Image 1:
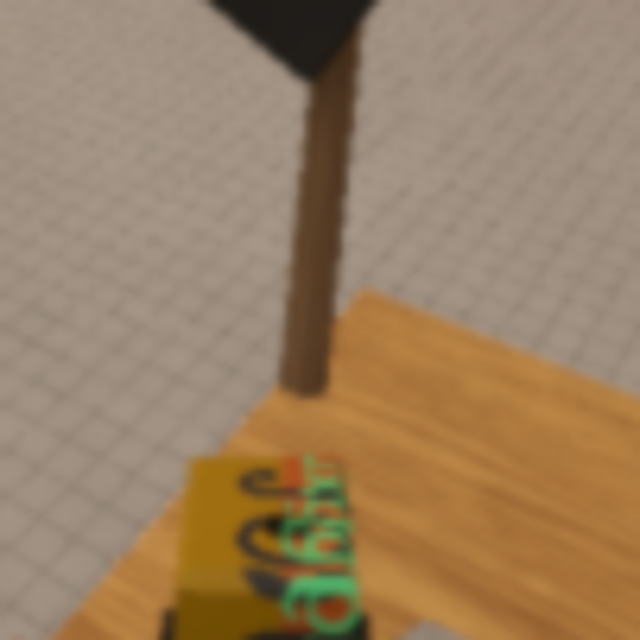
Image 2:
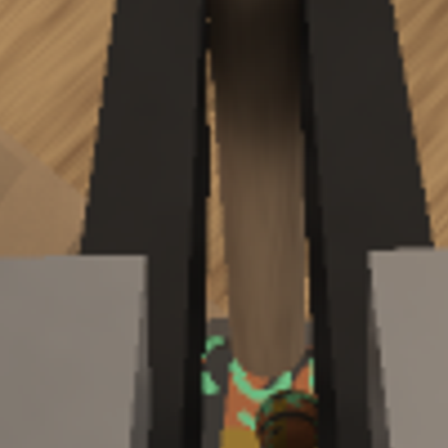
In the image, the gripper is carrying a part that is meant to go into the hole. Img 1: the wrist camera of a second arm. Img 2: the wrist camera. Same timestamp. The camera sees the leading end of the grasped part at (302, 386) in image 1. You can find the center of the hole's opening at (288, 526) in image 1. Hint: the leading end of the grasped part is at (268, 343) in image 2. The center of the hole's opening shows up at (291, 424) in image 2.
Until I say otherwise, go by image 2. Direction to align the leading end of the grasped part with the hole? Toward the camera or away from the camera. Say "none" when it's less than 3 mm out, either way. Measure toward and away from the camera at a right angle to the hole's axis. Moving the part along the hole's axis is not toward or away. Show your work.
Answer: Image 2: leading end at (268, 343), hole at (291, 424)
Image 1: leading end at (302, 386), hole at (288, 526)
Let g be the gap along the axis, d the offset away from image 2's camera, and s the offset to the right in image 2
s ≈ -1.5 mm
In image 2 it looks 5.0 mm out along the axis: 0.3 g + 0.95 d + 0.01 s = 5.0
In image 1 it looks 11.2 mm out along the axis: 0.87 g + 0.07 d - 0.49 s = 11.2
Solving: g = 11.9 mm, d = 1.5 mm
Answer: none
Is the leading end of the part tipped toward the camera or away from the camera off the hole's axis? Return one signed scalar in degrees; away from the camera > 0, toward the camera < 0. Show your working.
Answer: If it were straight, the part would be seen about 20° from end-on
It's seen about 25° from end-on
Its rear end leans 25 - 20 = 5° away from the camera, so its leading end points toward the camera
Answer: -5
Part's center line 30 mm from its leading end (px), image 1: (334, 66)
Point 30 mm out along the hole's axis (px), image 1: (290, 198)
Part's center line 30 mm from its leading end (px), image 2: (257, 96)
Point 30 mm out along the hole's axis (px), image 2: (291, 258)
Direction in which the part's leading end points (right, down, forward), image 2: [0.00, 0.61, 0.79]
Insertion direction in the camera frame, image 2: [-0.01, 0.53, 0.85]
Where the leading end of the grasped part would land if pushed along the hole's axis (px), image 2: (269, 403)
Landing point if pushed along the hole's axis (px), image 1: (301, 516)
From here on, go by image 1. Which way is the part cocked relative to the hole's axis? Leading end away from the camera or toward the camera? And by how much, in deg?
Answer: Toward, 1°
